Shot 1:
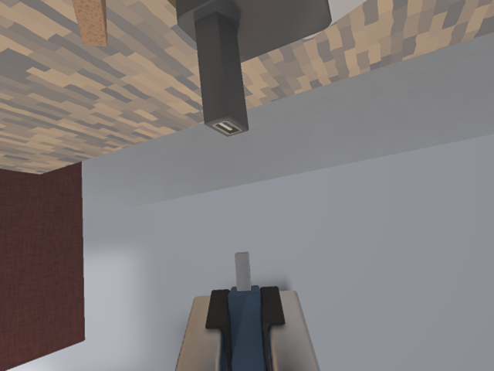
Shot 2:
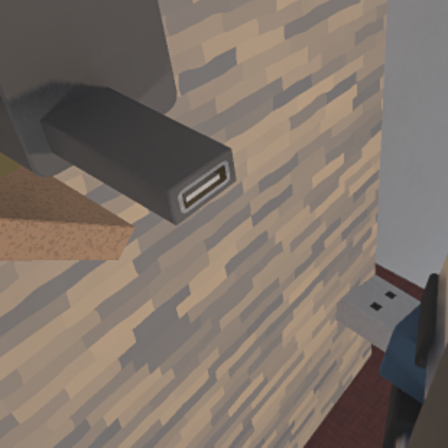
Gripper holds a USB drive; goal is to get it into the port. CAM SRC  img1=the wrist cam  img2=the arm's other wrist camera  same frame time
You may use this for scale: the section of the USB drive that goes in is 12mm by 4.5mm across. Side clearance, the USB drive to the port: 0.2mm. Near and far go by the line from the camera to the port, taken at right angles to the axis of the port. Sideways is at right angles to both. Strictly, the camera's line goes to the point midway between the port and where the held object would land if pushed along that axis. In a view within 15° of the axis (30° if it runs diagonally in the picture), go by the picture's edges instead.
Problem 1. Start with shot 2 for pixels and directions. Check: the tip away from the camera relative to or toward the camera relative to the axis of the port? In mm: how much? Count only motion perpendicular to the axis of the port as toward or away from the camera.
7.6 mm toward
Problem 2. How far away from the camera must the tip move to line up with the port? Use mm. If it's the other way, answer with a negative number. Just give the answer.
7.6
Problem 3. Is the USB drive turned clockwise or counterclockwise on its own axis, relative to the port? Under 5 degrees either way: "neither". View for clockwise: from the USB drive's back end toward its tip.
clockwise
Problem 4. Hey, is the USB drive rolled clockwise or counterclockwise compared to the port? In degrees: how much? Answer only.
24 degrees clockwise
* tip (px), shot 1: (242, 252)
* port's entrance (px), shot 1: (227, 127)
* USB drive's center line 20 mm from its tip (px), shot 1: (246, 314)
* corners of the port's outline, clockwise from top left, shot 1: (214, 125), (225, 121), (240, 130), (229, 133)
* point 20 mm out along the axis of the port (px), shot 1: (233, 176)
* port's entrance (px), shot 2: (205, 186)
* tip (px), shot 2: (355, 295)
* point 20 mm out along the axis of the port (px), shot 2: (271, 222)
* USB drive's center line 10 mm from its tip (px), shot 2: (399, 322)
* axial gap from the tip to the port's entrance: 48.4 mm
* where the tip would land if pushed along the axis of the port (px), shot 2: (173, 193)
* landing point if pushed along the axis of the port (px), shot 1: (227, 119)
